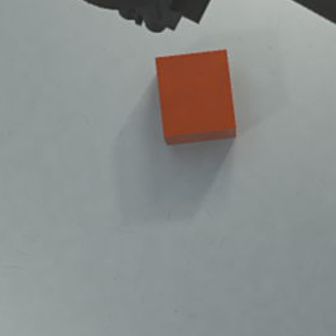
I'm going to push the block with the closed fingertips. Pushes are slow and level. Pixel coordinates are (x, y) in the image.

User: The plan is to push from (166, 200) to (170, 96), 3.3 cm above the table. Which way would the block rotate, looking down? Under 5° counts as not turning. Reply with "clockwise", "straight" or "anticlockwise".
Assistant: clockwise
